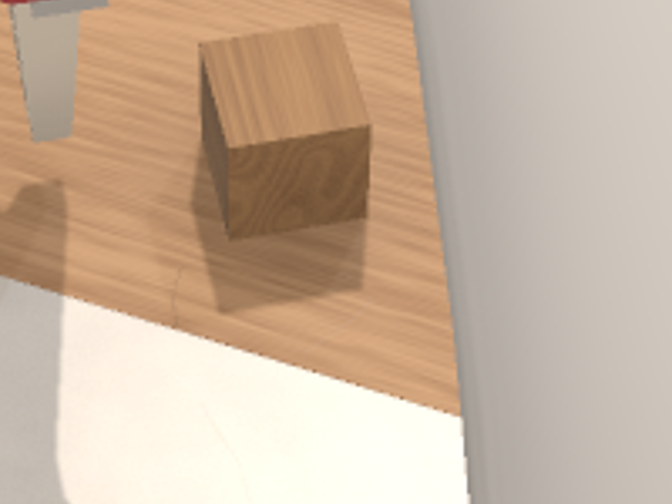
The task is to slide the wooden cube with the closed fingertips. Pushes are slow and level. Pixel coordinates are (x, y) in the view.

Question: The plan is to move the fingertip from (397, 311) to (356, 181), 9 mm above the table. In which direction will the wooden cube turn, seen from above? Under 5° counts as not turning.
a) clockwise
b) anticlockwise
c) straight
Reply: b
